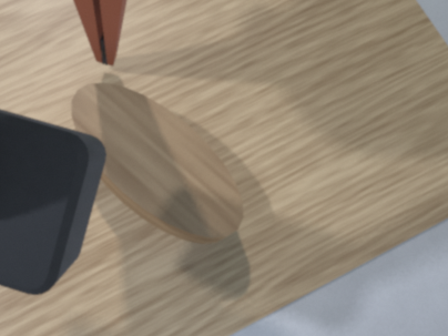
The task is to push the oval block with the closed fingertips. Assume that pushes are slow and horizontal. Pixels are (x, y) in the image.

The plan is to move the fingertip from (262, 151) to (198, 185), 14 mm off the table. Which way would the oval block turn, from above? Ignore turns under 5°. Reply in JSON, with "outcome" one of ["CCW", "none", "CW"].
{"outcome": "CW"}
